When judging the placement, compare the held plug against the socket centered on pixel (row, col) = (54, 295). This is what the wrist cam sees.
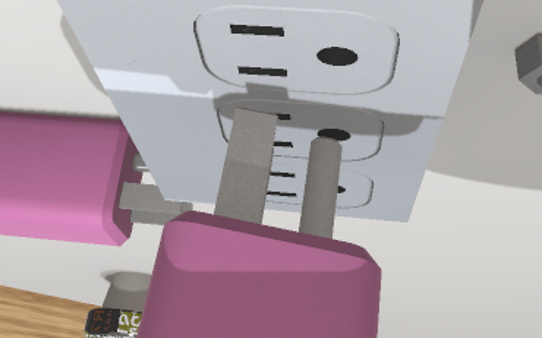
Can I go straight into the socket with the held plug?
Not yet. Swing the held plug's back end 4.7 deg right, pivoting on its tip. Roll it 5.0 deg counterclockwise, as seen from its back end. Move the held plug 15 mm to the near side. Then slide it straight in.
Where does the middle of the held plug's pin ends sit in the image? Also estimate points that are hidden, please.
(288, 134)
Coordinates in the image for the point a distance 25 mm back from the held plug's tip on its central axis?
(260, 313)
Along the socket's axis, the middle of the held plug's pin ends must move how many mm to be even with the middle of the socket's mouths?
6 mm
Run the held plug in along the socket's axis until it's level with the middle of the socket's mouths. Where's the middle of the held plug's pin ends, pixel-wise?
(291, 97)
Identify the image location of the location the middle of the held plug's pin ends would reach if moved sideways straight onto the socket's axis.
(292, 94)
